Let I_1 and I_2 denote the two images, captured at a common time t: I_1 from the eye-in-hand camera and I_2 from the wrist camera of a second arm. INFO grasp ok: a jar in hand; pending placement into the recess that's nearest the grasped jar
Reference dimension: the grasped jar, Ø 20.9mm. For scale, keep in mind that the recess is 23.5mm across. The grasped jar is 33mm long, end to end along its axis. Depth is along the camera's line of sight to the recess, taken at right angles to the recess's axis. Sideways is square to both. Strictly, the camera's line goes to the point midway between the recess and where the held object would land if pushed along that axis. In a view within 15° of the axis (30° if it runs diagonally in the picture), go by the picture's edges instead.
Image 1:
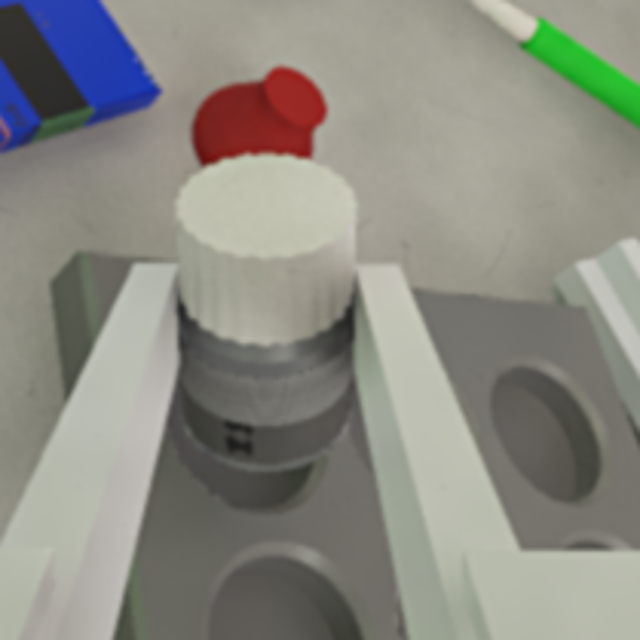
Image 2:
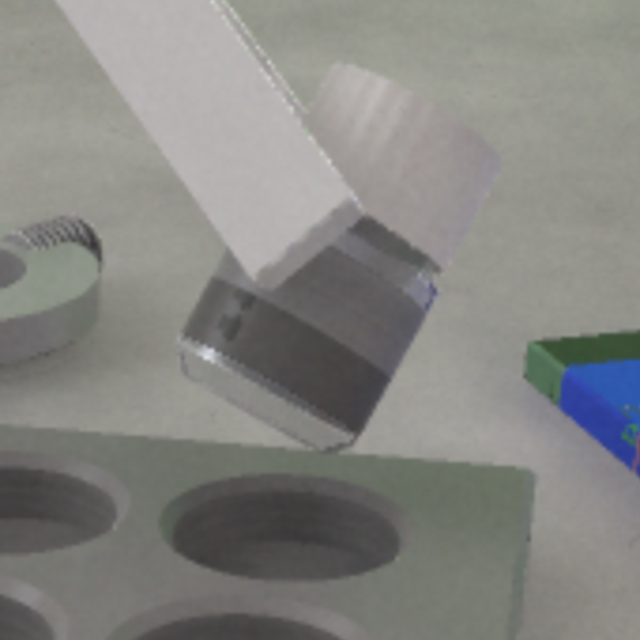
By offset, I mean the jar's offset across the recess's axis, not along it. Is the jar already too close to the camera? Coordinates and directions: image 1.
Yes
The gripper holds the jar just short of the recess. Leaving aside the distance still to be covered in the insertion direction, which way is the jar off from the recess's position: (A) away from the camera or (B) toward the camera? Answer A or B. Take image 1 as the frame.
B
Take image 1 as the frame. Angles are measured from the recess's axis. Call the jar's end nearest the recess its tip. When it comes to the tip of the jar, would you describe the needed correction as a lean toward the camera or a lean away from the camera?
Toward
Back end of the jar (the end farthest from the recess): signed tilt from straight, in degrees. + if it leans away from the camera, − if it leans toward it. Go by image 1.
-11°
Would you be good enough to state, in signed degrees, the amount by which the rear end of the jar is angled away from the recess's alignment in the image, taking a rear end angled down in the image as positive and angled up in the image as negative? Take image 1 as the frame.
-34°
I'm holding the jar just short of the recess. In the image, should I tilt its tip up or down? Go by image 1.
Up
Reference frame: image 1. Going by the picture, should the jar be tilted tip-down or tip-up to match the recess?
tip-up
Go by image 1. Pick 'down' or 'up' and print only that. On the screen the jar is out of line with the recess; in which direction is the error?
down
